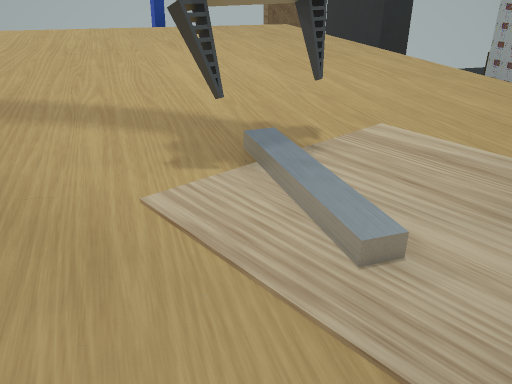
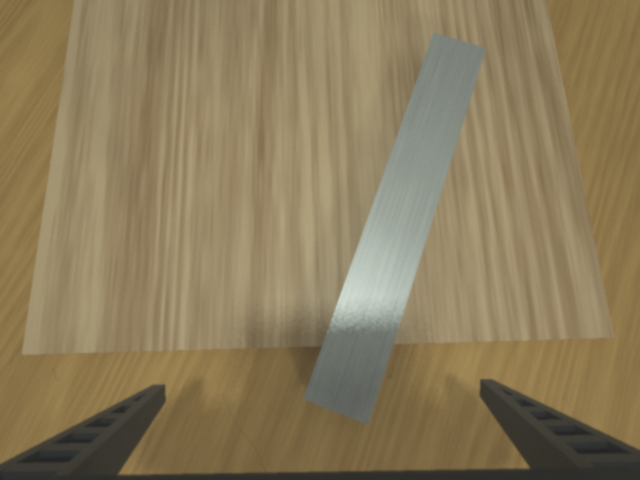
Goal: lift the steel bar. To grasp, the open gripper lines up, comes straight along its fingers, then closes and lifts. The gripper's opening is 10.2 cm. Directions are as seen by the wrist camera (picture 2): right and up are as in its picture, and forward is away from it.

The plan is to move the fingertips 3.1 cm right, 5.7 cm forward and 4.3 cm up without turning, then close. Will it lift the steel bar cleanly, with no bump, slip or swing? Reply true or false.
false

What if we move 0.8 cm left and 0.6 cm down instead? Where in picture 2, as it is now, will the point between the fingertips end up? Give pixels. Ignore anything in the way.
(298, 409)

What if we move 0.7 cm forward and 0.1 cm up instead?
(322, 379)
